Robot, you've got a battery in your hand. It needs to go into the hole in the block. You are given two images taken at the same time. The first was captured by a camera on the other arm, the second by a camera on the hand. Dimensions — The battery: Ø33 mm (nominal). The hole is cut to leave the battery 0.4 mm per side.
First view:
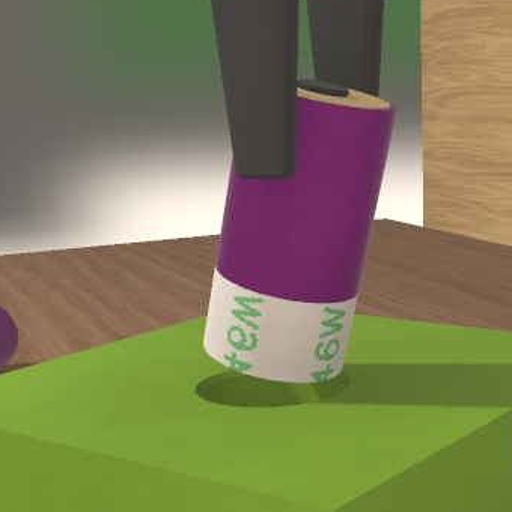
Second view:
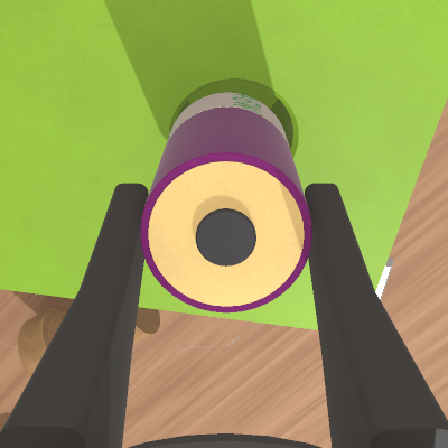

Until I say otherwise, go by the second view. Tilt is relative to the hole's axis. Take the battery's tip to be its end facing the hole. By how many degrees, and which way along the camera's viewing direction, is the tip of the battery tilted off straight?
15° away from the camera
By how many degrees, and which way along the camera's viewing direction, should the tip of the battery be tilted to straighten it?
15° toward the camera
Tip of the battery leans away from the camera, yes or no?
Yes
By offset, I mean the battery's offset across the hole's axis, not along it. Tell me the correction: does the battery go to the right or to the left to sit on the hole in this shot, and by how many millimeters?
To the right, 1.8 millimeters
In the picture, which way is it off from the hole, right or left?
left
